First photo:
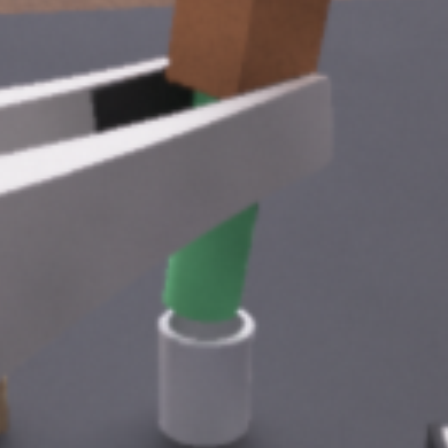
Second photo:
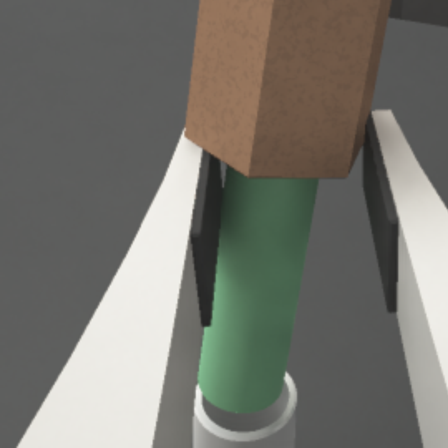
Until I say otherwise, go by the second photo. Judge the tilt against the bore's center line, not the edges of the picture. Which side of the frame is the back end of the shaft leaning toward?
Right
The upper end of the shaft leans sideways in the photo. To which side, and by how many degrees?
Right, 6°
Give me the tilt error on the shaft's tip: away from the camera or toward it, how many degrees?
Toward the camera, 4°
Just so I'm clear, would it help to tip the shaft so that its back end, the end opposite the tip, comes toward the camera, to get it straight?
Yes
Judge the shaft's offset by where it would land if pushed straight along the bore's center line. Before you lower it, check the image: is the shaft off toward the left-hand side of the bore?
Yes
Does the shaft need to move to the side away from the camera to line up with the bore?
Yes
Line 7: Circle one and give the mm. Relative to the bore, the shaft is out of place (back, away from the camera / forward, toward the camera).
Forward, toward the camera, 0.6 mm
